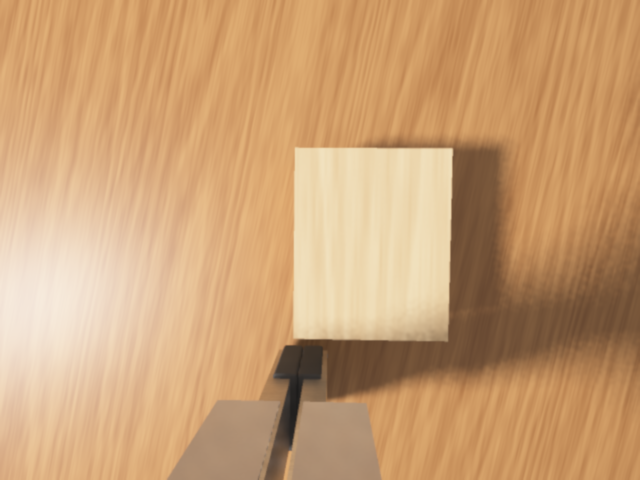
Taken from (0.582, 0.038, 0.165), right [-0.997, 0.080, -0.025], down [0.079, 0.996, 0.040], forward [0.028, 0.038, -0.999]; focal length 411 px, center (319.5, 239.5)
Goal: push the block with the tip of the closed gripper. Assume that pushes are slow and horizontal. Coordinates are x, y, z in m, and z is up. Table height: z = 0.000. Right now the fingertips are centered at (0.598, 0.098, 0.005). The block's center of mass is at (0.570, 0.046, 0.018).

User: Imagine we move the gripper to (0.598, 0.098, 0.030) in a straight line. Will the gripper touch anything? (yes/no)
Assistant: no
